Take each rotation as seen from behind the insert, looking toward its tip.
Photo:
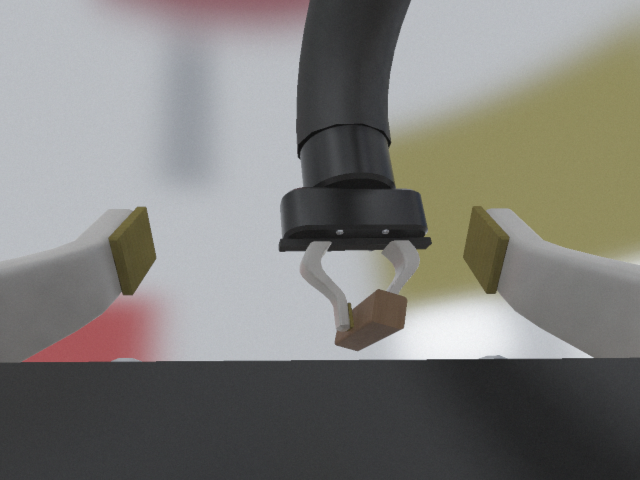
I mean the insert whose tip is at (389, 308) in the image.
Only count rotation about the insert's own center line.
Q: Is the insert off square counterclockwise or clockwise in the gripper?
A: counterclockwise
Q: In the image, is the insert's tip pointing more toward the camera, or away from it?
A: toward
